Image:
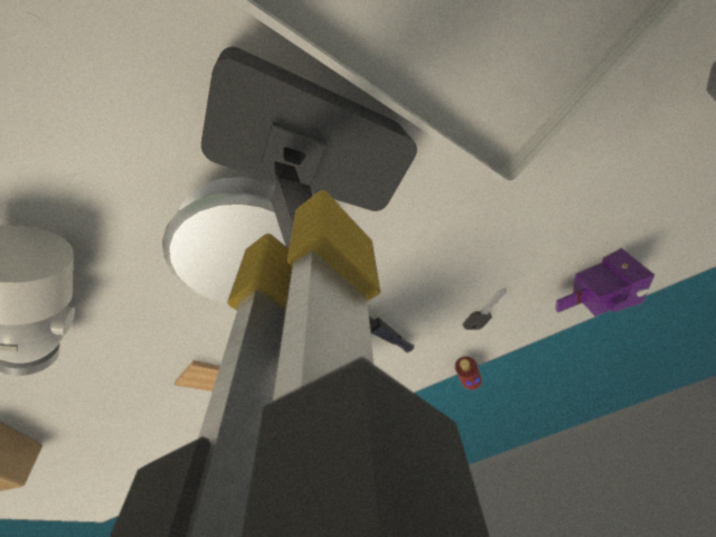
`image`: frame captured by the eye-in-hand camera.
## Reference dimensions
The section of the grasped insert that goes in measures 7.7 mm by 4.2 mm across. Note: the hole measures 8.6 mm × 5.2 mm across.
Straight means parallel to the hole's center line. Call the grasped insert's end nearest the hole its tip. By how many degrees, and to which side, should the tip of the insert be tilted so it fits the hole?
5° to the right

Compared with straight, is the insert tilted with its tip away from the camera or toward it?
It's tilted with its tip toward the camera.

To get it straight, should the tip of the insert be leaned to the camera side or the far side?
Lean it 2° to the far side.

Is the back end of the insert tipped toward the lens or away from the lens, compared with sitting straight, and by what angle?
Away from the lens, 2°

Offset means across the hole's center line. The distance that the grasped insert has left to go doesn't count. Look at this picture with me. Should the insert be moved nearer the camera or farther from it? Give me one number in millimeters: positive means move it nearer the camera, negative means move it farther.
+0.9 mm

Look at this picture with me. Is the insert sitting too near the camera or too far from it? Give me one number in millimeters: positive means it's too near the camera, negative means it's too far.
-0.9 mm

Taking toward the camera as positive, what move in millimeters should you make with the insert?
0.9 mm

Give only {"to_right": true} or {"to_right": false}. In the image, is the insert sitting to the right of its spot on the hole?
{"to_right": false}

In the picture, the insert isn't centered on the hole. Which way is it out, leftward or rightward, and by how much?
Leftward, 4.2 mm

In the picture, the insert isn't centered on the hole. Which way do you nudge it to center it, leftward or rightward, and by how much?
Rightward, 4.2 mm
